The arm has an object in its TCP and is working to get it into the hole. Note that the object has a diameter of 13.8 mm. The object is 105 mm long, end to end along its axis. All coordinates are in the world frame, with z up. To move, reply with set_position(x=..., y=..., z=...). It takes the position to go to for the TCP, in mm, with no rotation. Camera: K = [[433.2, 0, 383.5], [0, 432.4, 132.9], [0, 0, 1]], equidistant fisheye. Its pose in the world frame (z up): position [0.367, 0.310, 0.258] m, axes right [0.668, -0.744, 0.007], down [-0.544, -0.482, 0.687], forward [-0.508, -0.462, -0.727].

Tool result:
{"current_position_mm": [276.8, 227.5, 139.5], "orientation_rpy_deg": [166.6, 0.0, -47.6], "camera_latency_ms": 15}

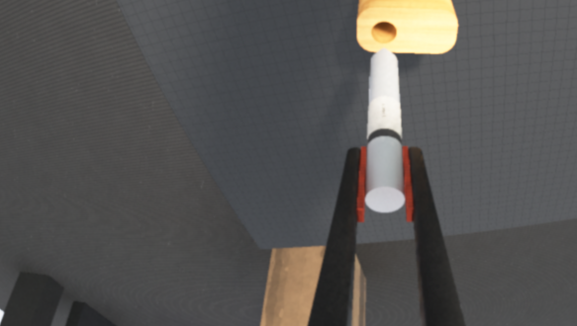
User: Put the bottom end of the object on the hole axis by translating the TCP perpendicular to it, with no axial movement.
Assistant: set_position(x=280.8, y=230.8, z=139.5)
